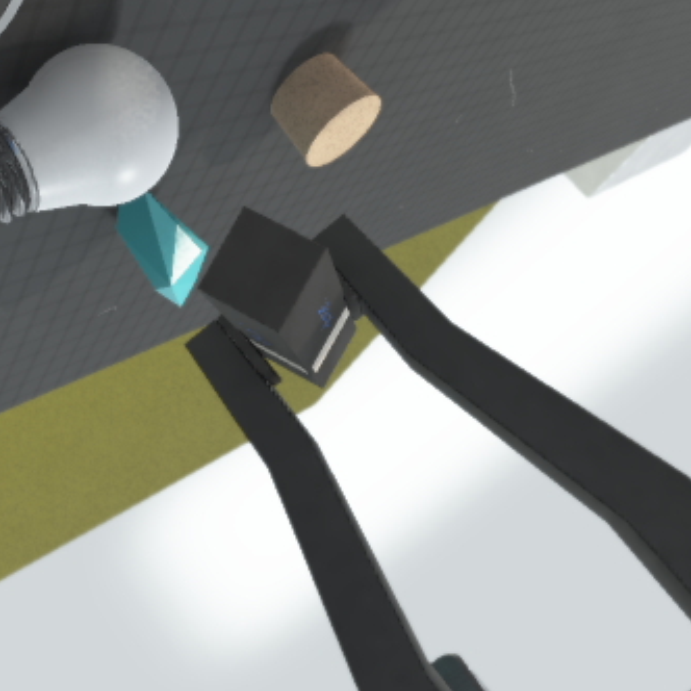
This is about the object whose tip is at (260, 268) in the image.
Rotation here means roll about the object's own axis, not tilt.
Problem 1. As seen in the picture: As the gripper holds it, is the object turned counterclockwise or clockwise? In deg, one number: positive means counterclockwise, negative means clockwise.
22
